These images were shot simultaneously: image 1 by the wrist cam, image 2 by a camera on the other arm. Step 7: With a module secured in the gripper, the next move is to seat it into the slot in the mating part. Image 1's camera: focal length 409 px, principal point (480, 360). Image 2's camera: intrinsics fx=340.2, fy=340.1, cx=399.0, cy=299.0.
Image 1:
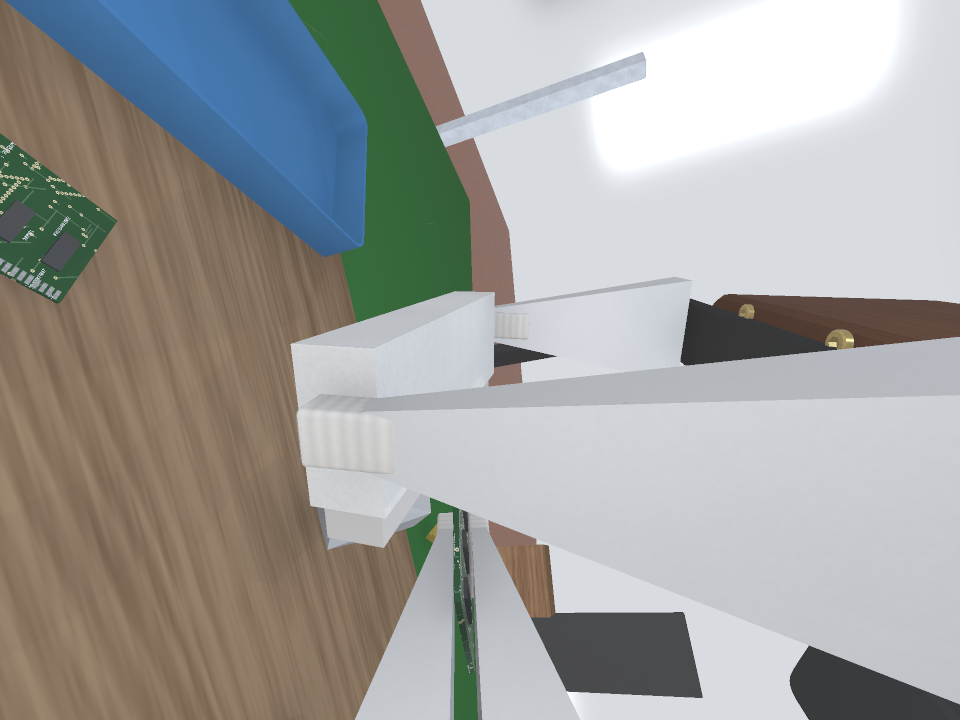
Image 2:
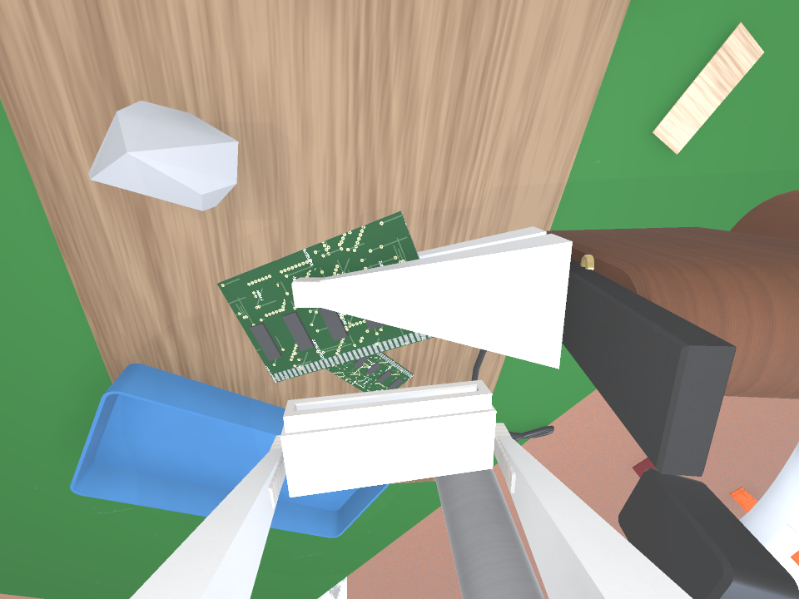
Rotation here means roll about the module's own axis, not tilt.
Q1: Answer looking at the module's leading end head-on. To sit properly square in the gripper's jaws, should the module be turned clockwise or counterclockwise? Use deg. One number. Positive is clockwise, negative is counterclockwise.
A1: 1

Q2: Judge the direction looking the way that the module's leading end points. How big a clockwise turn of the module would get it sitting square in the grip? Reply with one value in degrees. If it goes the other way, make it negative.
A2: -1

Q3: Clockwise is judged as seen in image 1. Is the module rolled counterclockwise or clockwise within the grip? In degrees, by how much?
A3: 1° counterclockwise
